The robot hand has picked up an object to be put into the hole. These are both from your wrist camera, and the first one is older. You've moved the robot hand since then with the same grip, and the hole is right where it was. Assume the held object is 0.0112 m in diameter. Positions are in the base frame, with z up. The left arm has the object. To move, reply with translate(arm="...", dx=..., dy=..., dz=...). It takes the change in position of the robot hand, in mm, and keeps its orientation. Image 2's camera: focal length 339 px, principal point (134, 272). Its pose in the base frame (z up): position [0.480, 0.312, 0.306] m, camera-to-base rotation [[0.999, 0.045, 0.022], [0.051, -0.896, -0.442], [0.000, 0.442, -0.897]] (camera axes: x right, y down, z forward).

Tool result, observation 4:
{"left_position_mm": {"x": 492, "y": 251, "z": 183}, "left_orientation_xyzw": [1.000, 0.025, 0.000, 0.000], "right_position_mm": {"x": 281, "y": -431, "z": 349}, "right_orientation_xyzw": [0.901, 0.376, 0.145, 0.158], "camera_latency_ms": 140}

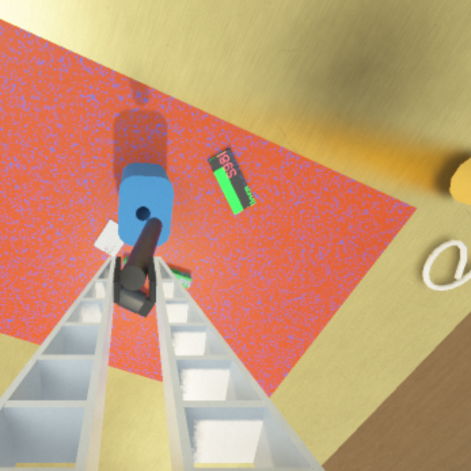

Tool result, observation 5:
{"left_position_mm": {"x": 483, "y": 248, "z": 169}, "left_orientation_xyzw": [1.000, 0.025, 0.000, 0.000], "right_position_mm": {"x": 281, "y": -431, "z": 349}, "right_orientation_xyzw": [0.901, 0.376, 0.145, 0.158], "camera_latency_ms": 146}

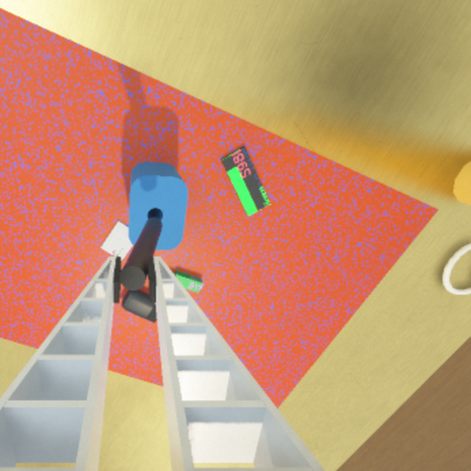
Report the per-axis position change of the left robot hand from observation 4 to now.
{"x": -9, "y": -3, "z": -14}
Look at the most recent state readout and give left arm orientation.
[1.000, 0.025, 0.000, 0.000]
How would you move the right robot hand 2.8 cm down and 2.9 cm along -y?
translate(arm="right", dx=0, dy=-29, dz=-28)
